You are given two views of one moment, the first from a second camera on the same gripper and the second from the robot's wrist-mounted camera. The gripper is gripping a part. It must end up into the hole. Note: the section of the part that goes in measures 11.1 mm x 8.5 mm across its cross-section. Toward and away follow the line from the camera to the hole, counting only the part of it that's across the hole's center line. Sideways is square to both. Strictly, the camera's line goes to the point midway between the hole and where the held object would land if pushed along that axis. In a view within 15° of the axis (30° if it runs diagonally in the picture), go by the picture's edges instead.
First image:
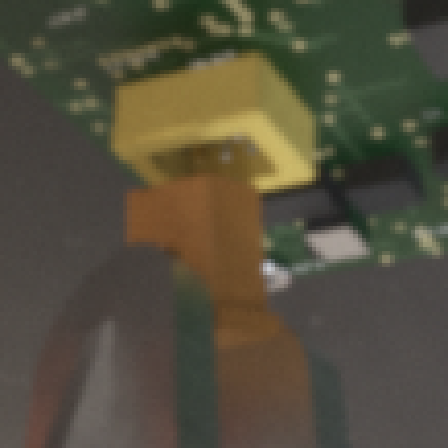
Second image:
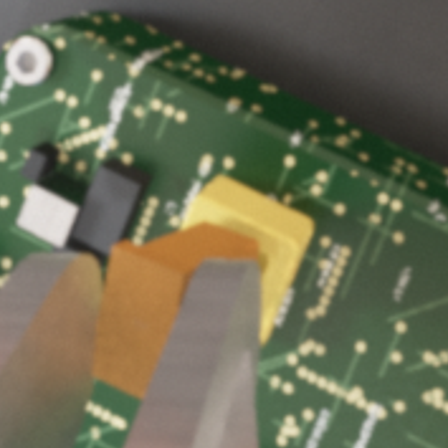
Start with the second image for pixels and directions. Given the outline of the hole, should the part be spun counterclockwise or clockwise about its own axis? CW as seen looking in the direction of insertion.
Clockwise
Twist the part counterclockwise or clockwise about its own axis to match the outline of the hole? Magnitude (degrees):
13° clockwise
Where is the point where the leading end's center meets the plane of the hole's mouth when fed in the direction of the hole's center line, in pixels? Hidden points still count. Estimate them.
(230, 267)
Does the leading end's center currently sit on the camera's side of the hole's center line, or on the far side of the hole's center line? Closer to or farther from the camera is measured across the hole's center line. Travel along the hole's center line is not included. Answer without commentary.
Camera's side
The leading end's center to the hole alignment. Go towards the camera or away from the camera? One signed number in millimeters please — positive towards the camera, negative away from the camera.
-2
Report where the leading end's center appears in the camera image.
(222, 277)
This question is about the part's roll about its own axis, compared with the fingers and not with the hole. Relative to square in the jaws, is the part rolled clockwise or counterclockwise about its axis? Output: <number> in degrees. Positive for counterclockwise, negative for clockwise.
-9
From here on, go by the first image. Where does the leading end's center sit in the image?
(192, 188)
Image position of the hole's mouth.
(214, 164)
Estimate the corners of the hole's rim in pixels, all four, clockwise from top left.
(144, 155), (245, 132), (283, 173), (184, 194)
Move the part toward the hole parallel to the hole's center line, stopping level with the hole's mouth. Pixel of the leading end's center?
(193, 166)
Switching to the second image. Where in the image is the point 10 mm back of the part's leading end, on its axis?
(165, 307)
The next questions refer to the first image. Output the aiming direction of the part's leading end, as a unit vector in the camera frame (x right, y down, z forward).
[-0.05, -0.89, 0.45]
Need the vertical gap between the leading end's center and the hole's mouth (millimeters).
2
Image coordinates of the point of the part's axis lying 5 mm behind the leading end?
(195, 239)
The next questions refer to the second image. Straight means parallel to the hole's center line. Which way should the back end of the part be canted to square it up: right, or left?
It should be canted right.
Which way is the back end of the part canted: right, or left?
It's canted left.
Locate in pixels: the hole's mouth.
(220, 283)
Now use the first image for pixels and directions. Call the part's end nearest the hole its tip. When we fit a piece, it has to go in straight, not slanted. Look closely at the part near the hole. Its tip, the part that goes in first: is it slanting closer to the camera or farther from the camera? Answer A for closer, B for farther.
A
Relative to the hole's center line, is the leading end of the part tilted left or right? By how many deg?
6° left
